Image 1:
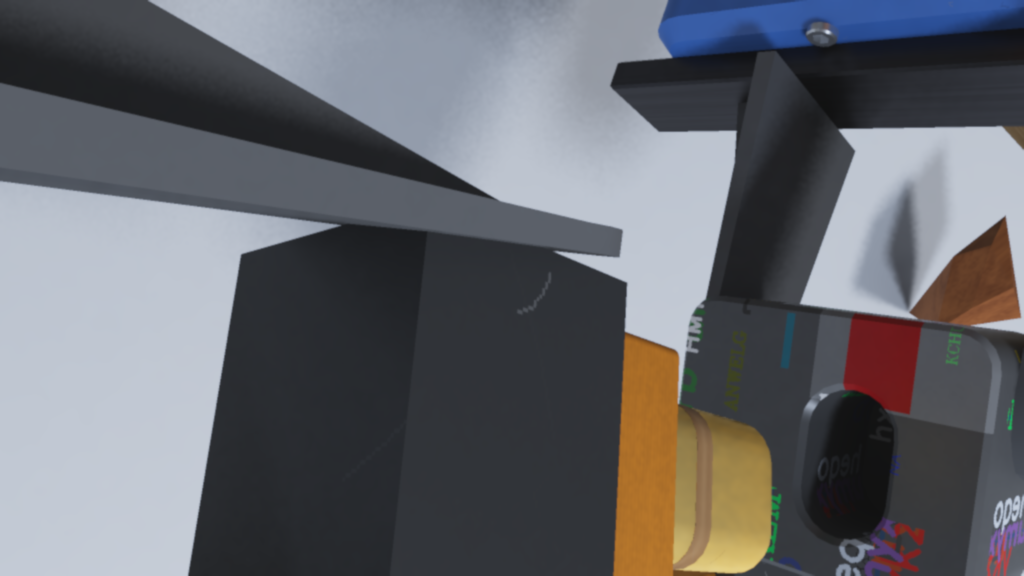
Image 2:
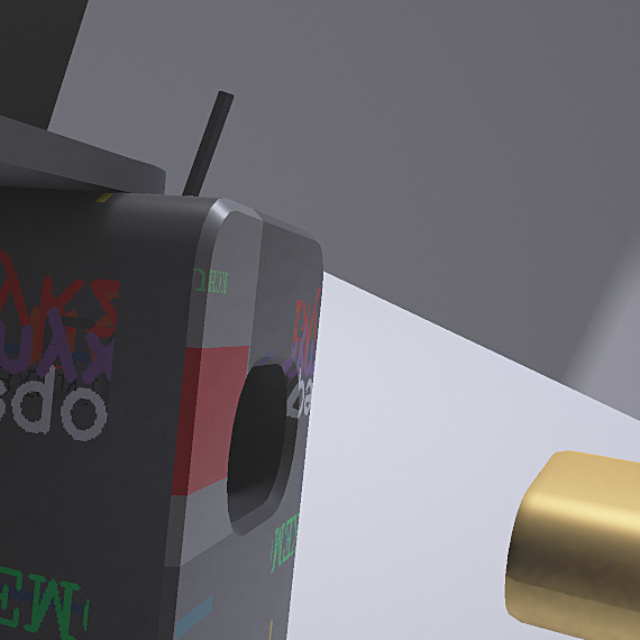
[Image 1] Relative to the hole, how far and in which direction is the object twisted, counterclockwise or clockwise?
It's twisted 14° counterclockwise.

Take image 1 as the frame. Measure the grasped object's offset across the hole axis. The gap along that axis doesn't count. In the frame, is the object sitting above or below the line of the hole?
Below

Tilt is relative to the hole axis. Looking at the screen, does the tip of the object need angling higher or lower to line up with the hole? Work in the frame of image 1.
Higher

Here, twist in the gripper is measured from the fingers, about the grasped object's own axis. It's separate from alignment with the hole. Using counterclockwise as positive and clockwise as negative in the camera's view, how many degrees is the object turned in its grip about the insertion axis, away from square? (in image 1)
+14°

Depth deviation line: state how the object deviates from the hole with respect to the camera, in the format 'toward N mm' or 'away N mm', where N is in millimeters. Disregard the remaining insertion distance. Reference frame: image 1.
away 4.7 mm
